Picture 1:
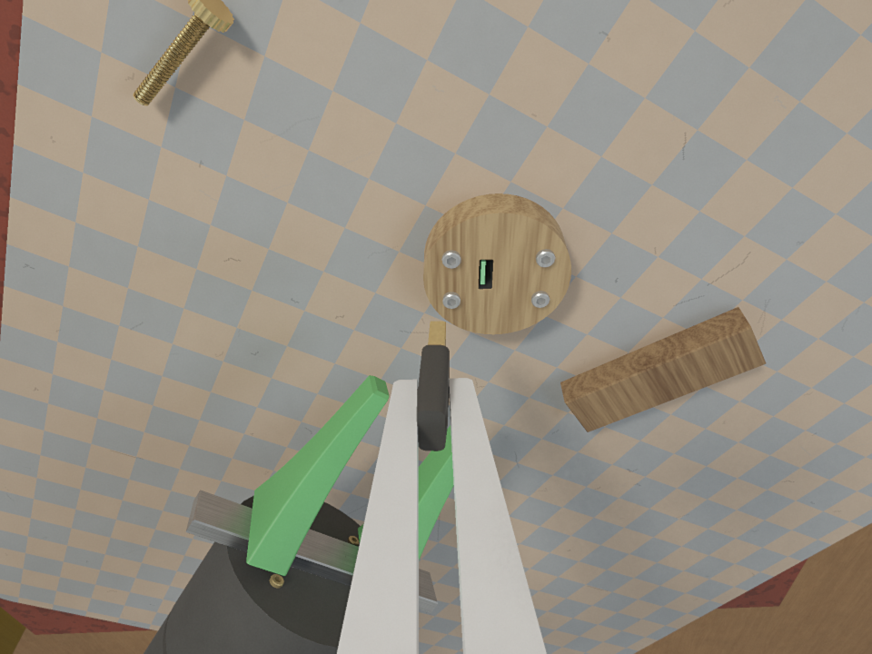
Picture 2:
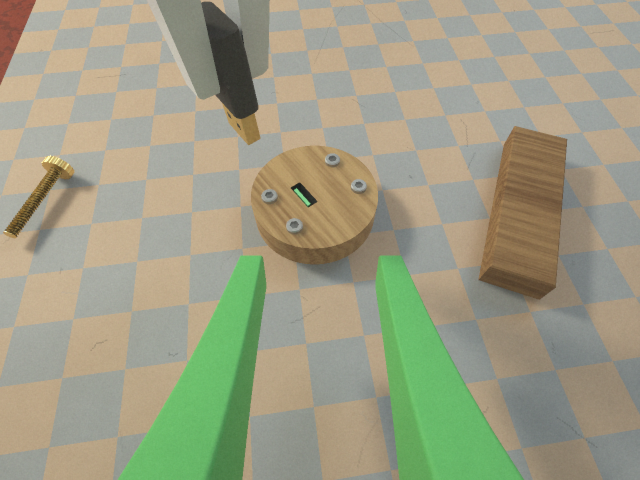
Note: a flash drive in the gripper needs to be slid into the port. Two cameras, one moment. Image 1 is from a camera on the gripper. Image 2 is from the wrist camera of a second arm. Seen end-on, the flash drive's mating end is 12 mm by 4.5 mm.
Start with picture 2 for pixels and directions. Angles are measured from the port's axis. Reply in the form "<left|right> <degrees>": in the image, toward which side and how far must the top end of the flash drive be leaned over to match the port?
right 2

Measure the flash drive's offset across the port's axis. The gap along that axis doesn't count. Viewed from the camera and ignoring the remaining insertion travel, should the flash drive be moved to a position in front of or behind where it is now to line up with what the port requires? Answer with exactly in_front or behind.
behind

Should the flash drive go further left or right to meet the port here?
right

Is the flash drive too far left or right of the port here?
left
